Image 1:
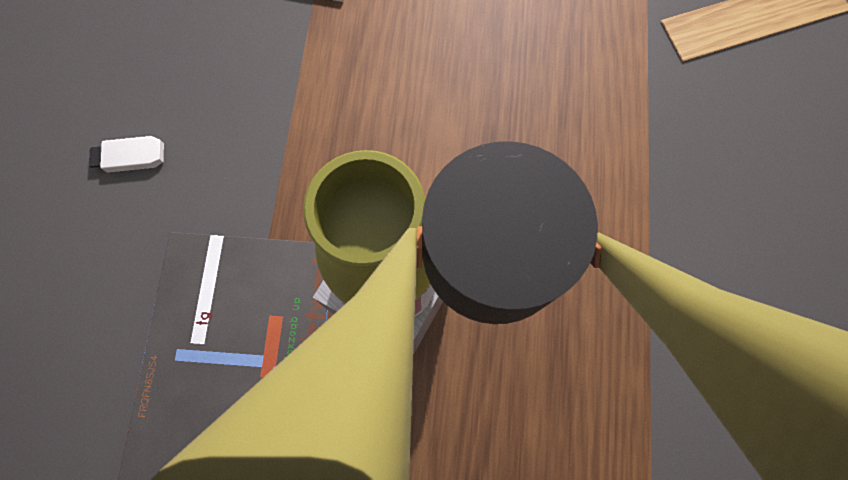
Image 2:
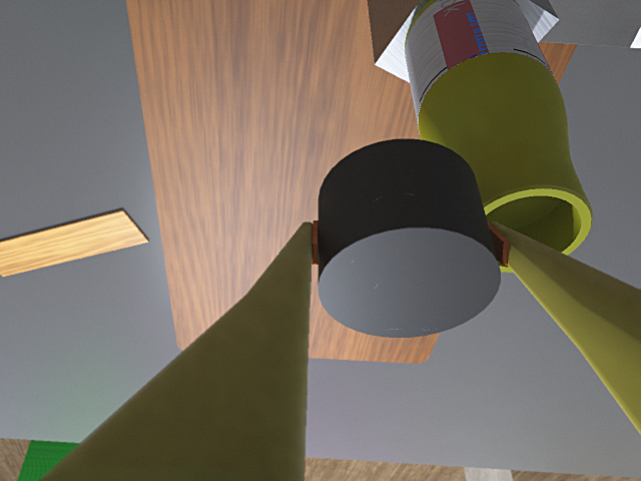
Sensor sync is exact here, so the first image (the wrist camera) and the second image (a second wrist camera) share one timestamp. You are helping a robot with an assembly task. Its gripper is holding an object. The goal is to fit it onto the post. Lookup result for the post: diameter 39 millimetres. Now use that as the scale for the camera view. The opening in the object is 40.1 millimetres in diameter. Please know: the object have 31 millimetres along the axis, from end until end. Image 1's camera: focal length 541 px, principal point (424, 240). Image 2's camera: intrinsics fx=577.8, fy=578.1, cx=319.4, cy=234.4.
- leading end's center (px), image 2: (397, 200)
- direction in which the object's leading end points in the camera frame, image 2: [0.00, -0.74, 0.67]
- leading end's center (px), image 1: (494, 252)
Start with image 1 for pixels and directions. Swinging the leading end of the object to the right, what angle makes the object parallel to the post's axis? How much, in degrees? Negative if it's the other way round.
0
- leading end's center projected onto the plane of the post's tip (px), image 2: (396, 196)
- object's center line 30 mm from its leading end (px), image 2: (407, 286)
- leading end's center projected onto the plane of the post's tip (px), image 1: (493, 253)
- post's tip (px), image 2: (525, 233)
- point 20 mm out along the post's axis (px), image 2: (542, 287)
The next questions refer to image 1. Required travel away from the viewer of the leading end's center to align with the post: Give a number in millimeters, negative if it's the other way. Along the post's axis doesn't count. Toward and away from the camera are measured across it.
+14.5
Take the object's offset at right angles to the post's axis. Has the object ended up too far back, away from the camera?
No
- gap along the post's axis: 1.5 mm
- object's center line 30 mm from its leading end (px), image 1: (509, 222)
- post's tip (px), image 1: (364, 205)
